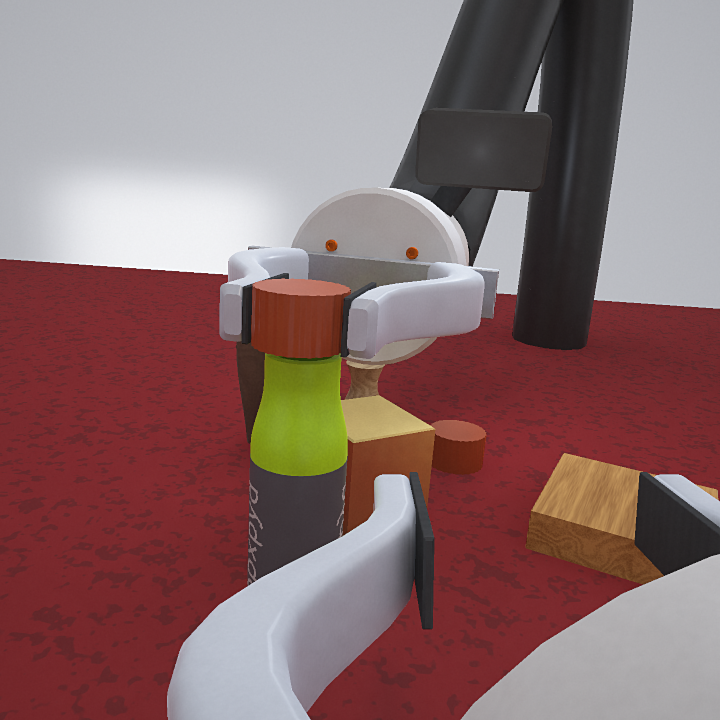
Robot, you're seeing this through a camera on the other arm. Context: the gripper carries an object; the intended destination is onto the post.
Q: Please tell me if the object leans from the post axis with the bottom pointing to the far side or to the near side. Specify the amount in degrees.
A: 0°
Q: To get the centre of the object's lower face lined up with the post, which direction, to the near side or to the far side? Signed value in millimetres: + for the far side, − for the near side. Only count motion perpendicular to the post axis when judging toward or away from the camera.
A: 2.7
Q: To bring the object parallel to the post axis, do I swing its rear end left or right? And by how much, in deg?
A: 0°
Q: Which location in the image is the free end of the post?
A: [303, 352]
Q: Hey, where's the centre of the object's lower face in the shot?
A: [299, 345]
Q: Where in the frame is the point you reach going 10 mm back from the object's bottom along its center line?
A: [301, 311]
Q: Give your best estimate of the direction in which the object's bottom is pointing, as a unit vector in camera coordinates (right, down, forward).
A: [-0.07, 0.96, 0.27]
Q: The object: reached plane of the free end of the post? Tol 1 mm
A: No
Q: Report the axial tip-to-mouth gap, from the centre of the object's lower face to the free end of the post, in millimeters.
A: 2.9 mm
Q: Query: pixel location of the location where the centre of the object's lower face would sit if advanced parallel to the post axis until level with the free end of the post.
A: [299, 354]
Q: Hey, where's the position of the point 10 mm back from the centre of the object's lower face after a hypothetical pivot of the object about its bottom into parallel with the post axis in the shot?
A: [301, 311]
